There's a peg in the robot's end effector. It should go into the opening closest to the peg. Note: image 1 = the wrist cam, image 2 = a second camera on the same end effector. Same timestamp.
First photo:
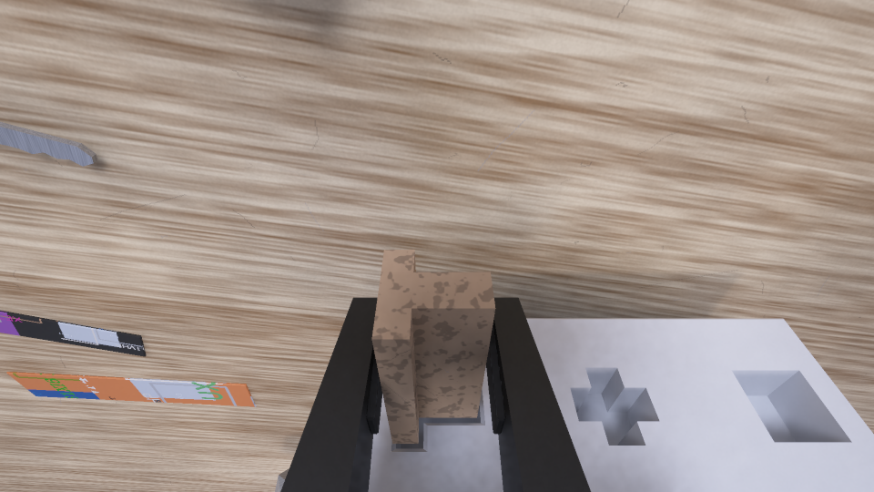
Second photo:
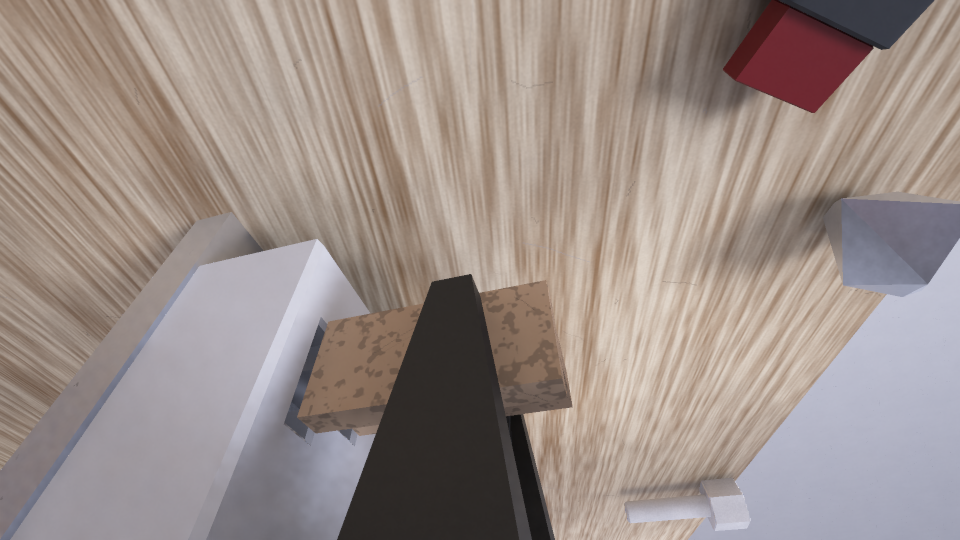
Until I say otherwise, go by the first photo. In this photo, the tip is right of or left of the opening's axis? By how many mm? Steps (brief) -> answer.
Tip at (435, 401), opening at (439, 403)
Gap along the axis ≈ 1.9 mm
Pushed straight in, it lands at (435, 404)
Its miss has a component of 3.4 px left
Scale that way ≈ 3.73 px/mm
Offset = 3.4 / 3.73 = 0.9 mm
Answer: left, 0.9 mm
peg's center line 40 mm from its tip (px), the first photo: (435, 308)
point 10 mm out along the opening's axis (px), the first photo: (439, 386)
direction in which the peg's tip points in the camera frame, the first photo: [0.00, 0.73, 0.68]
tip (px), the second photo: (340, 393)
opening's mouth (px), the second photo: (334, 395)
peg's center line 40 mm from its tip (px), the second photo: (531, 363)
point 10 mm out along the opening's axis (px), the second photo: (378, 389)
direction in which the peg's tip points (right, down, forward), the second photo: [-0.96, 0.20, 0.18]
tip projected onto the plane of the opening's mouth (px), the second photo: (332, 394)
